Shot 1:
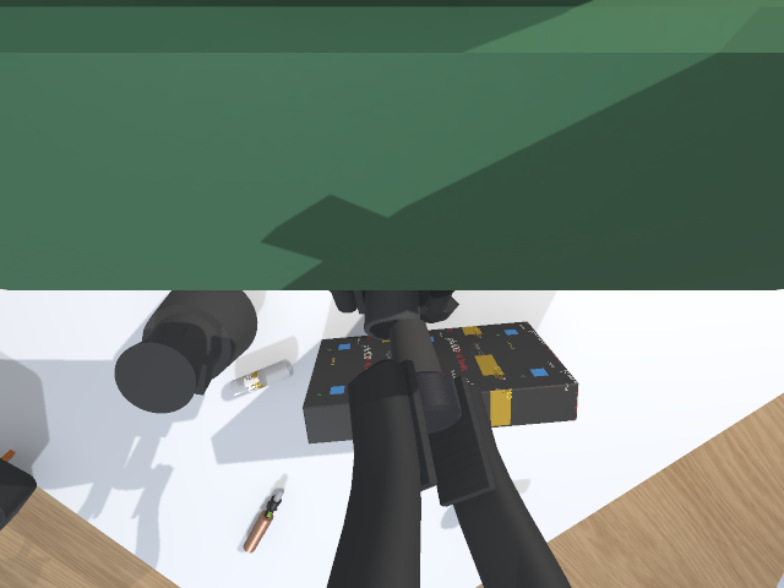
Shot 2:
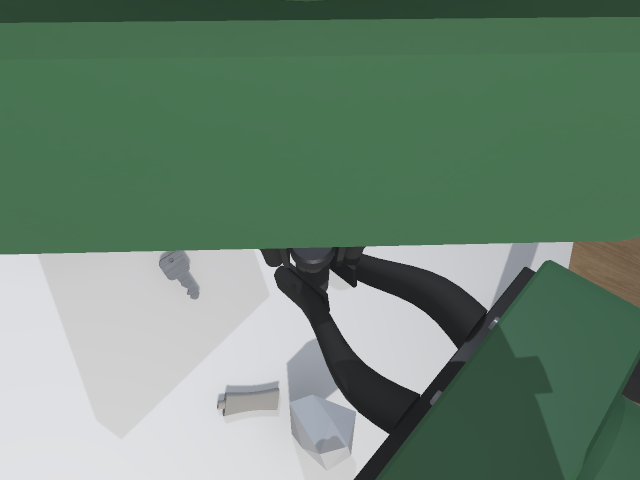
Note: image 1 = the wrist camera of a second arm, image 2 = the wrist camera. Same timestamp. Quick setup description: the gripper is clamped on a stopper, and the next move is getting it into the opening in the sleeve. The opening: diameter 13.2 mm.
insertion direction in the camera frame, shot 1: [-0.01, -0.89, 0.46]
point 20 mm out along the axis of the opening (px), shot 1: x=392, y=401
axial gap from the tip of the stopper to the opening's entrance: 1 mm
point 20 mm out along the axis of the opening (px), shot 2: x=312, y=224
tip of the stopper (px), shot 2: x=312, y=261
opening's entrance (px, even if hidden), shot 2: x=312, y=250
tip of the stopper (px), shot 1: x=407, y=328
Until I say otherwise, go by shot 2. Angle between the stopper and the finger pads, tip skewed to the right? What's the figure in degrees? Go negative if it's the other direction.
0
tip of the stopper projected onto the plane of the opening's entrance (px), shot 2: x=312, y=262
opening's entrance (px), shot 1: x=392, y=330
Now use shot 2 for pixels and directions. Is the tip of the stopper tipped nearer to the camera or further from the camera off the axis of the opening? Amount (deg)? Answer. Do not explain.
further, 12°
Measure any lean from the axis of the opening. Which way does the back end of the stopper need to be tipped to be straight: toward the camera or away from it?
The back end needs to be tipped away from the camera.
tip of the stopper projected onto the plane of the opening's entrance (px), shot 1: x=407, y=324
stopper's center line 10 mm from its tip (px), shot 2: x=312, y=254
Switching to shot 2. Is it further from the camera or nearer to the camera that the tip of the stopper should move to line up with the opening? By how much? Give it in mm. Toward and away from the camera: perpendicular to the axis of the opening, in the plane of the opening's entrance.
further, 6 mm
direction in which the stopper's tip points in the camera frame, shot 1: [-0.15, -0.80, 0.58]
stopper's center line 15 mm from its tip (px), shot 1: x=417, y=378
